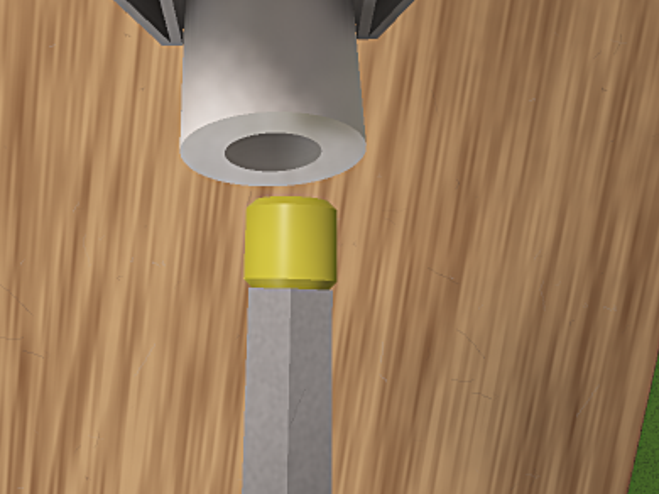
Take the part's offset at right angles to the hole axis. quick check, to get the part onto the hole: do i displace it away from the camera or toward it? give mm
away from the camera, 11.9 mm
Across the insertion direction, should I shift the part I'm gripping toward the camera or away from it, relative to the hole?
I should shift it away from the camera.
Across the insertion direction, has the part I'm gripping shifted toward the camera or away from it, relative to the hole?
It has shifted toward the camera.
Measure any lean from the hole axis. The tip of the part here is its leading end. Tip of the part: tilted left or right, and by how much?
Right by 3.3°
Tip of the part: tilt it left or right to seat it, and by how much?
Left by 3.3°
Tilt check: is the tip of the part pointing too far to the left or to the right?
right
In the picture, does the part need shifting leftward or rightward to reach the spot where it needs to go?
It needs shifting leftward.
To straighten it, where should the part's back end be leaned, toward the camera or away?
It should be leaned toward the camera.
